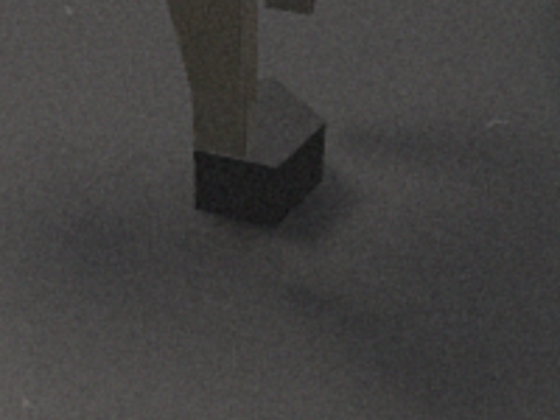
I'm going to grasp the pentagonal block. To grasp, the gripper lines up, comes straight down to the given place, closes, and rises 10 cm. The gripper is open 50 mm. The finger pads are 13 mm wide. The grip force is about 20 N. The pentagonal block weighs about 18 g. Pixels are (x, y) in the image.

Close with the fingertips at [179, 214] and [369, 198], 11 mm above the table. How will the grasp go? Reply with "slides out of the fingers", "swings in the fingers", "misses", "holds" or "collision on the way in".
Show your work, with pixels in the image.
Way in: clear.
The fingers overlap it by 11 mm from their tips.
They meet a corner or a slope.
That's too steep for friction to hold.
Answer: slides out of the fingers
